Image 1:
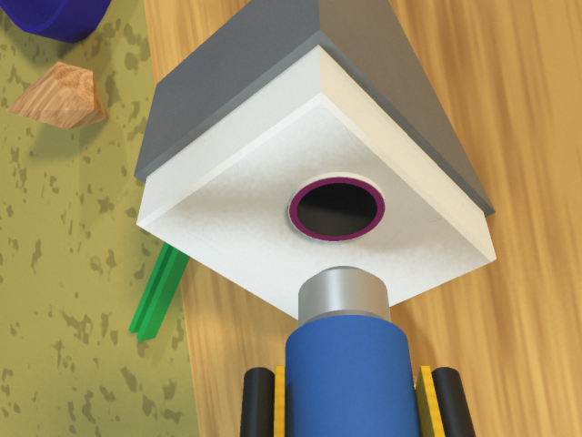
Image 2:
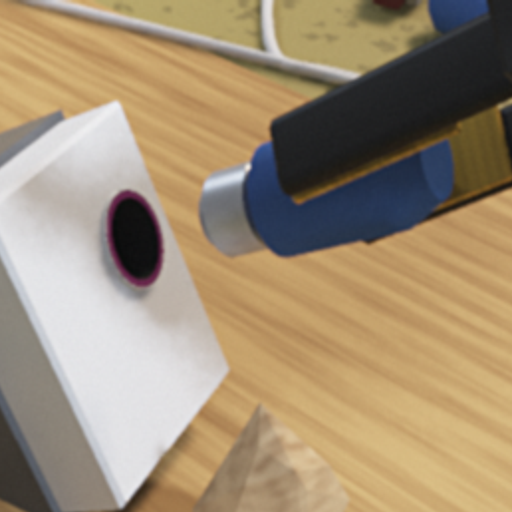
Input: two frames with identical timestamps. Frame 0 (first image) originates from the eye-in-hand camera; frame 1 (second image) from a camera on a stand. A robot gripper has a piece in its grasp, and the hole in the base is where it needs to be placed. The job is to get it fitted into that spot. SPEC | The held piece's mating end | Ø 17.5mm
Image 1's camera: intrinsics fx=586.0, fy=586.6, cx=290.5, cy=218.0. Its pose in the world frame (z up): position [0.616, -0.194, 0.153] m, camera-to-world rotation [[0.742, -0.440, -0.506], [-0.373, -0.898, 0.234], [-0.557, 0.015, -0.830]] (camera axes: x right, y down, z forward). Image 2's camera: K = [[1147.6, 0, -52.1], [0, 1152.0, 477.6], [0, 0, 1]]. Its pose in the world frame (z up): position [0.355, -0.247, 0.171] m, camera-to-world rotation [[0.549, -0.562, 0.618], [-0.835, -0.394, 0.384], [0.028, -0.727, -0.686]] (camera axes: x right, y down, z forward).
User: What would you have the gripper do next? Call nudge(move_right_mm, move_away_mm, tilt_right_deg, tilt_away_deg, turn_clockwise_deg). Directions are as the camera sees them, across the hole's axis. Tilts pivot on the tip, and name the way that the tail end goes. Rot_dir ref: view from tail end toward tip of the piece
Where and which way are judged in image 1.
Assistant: nudge(0.0, 0.0, 0, 0, 0)
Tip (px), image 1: (341, 283)
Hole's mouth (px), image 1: (336, 211)
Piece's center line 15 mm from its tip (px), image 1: (346, 351)
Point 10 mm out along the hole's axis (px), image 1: (339, 246)
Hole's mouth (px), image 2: (135, 238)
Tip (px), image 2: (214, 217)
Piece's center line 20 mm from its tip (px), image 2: (306, 193)
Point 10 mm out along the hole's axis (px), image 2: (175, 228)
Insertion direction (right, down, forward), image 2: [-0.71, 0.08, 0.70]
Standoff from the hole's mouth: 19.5 mm
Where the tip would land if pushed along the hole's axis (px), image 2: (135, 238)
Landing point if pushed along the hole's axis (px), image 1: (336, 211)
